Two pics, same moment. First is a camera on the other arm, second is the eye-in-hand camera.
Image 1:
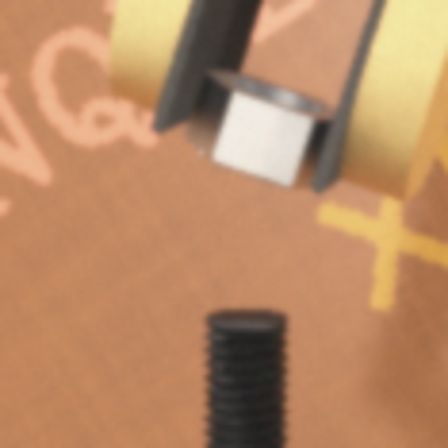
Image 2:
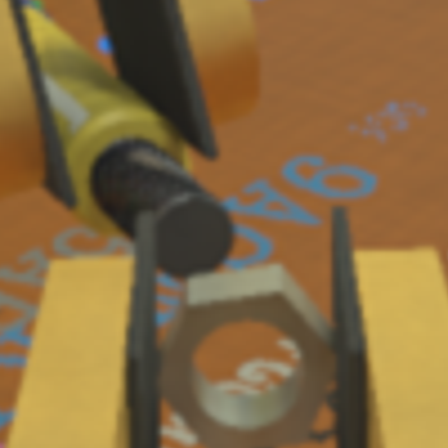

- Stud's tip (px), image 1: (246, 315)
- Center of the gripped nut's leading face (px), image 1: (256, 165)
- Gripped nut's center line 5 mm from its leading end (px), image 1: (278, 97)
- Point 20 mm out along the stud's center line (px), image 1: (248, 20)
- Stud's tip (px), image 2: (192, 238)
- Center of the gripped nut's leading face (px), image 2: (246, 343)
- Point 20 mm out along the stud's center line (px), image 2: (299, 341)
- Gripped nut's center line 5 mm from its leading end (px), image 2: (247, 374)
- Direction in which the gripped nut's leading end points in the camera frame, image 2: [0.00, -0.23, 0.97]
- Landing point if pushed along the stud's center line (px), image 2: (196, 293)
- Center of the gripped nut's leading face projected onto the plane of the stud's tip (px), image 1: (255, 305)
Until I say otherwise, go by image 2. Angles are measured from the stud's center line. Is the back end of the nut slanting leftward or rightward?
It slants leftward.
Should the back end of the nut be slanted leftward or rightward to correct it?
It should be slanted rightward.
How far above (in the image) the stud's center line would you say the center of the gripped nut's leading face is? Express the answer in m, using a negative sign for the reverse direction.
-0.0037
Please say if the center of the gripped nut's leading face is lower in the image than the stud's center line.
Yes
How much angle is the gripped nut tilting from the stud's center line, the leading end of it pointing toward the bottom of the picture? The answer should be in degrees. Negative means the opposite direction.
-1
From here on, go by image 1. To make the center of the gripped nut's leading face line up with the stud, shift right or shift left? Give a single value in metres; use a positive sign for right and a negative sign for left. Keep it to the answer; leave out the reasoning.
-0.0006
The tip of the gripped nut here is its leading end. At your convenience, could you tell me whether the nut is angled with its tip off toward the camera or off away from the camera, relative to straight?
Away
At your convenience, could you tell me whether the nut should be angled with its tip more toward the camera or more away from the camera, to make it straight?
Toward
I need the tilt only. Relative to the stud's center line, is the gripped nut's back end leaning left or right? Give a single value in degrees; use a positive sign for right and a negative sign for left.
18
